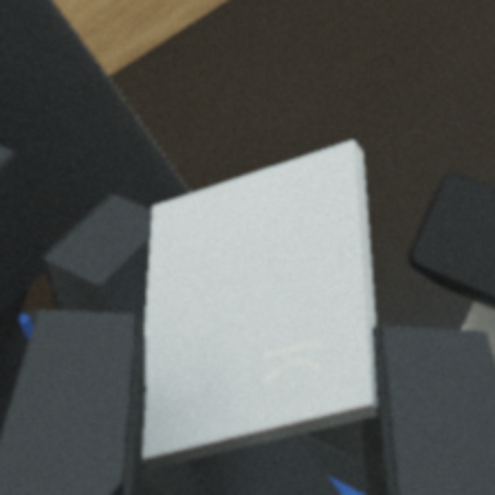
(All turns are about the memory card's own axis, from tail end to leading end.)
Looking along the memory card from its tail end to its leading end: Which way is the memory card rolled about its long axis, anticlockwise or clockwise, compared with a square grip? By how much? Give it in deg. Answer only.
29 deg anticlockwise
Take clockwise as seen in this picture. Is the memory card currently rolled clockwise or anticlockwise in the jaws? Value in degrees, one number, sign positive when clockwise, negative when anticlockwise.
-29
